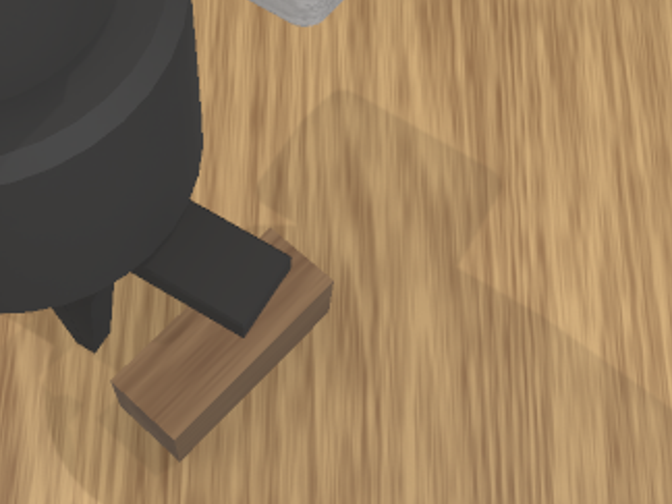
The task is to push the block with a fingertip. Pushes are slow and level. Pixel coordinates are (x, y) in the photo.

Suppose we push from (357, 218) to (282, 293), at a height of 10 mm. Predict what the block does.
It slides along with almost no turn.
